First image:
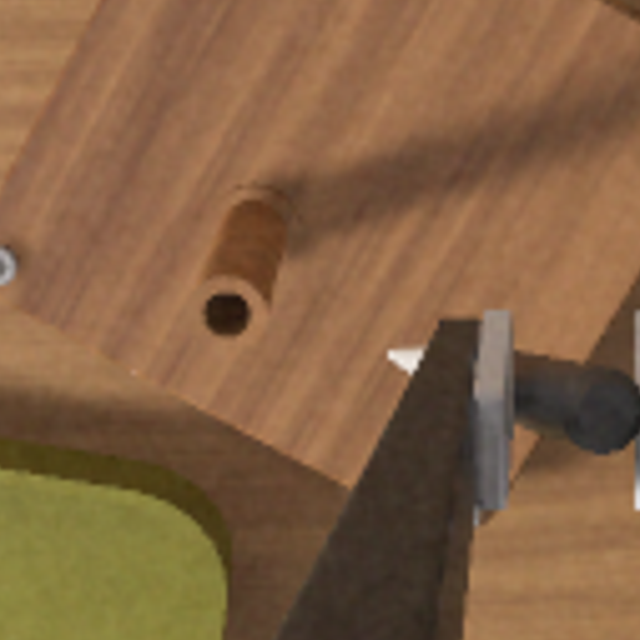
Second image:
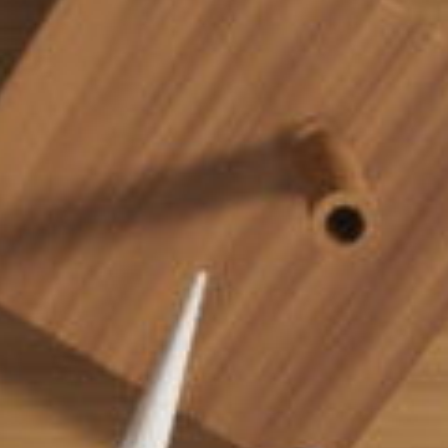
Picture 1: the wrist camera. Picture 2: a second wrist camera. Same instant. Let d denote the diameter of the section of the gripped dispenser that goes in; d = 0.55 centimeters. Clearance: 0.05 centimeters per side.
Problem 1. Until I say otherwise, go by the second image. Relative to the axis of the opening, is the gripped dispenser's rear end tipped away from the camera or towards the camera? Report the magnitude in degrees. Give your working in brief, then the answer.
Leading end at (200, 275)
30 mm back along its center line: (159, 400)
If it were straight, that would be at (198, 348)
The difference has a component of 50.0 px away from the camera
At about 7.6 px/mm, that's 50.0 / 7.6 = 6.6 mm
Its rear end leans asin(6.6 / 30) = 13° that way, so its leading end points towards the camera
=> Away, 13°
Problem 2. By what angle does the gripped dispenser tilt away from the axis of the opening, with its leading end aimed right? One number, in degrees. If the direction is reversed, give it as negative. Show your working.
Leading end at (200, 275)
30 mm back along its center line: (159, 400)
If it were straight, that would be at (198, 348)
The difference has a component of 48.3 px left
At about 8.1 px/mm, that's 48.3 / 8.1 = 6.0 mm
Its rear end leans asin(6.0 / 30) = 12° that way, so its leading end points right
=> 12
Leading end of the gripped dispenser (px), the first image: (391, 353)
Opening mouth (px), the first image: (226, 314)
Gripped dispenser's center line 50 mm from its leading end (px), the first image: (466, 373)
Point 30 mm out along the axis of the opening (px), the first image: (204, 384)
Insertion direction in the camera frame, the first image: [-0.10, -0.18, 0.98]
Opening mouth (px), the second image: (344, 225)
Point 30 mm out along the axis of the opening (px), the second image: (362, 283)
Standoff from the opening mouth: 24.3 mm
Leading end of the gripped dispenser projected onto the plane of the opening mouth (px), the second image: (201, 229)
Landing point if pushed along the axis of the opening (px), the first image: (392, 299)
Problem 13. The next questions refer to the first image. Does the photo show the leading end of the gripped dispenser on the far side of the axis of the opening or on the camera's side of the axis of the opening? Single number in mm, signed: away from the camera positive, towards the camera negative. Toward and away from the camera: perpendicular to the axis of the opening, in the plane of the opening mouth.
-6.1
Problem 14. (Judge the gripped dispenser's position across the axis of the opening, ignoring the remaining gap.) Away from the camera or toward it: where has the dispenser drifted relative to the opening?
Toward it
